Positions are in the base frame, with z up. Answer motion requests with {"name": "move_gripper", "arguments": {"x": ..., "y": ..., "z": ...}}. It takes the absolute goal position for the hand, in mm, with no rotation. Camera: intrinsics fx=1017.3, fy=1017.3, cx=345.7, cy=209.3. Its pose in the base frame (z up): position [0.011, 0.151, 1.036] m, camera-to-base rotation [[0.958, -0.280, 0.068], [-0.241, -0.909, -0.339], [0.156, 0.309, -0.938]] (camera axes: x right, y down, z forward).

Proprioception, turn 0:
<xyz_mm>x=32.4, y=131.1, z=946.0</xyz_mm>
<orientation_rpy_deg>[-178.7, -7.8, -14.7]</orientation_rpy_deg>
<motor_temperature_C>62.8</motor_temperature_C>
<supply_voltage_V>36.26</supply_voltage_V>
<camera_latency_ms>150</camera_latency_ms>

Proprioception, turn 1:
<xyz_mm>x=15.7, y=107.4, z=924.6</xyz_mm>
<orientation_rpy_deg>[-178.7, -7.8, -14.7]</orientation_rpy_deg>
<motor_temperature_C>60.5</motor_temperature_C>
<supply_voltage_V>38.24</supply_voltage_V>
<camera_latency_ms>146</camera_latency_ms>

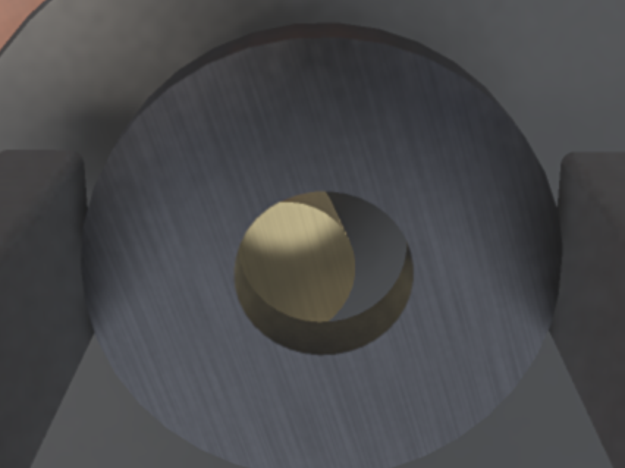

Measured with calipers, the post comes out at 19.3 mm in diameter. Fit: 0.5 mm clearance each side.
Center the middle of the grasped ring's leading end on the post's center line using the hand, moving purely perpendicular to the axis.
{"name": "move_gripper", "arguments": {"x": 10.2, "y": 101.3, "z": 924.6}}

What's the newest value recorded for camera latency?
146 ms

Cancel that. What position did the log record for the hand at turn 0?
x=32.4, y=131.1, z=946.0
